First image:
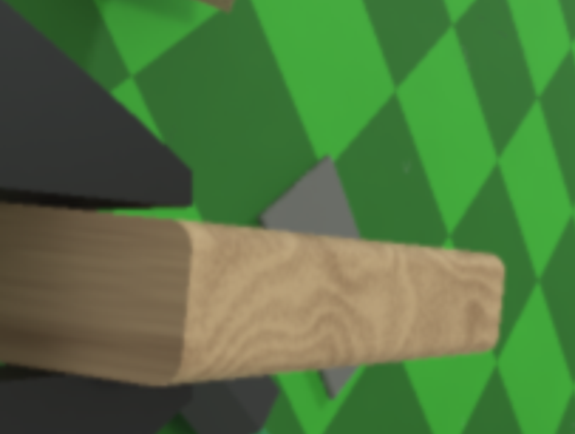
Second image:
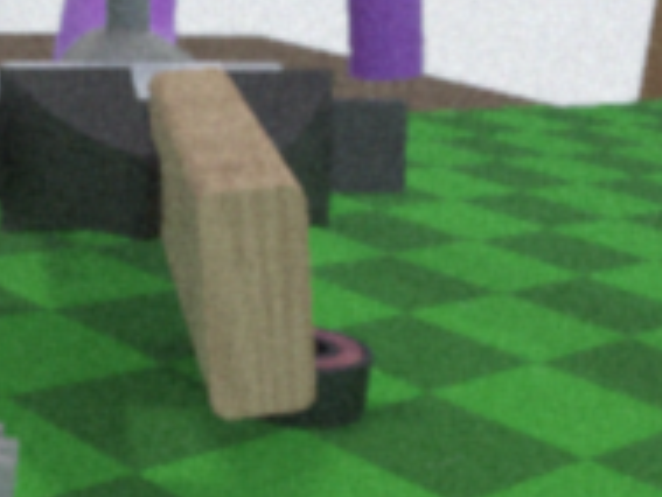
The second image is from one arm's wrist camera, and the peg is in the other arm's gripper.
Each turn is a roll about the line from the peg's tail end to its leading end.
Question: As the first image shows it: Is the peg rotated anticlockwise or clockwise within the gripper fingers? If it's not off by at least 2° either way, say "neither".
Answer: Clockwise
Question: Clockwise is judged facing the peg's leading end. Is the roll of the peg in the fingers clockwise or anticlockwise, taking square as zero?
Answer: Anticlockwise
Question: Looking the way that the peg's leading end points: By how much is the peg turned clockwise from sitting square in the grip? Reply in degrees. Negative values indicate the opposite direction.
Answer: 6
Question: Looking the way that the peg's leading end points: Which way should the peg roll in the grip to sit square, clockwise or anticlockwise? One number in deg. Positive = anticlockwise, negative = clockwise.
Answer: 6
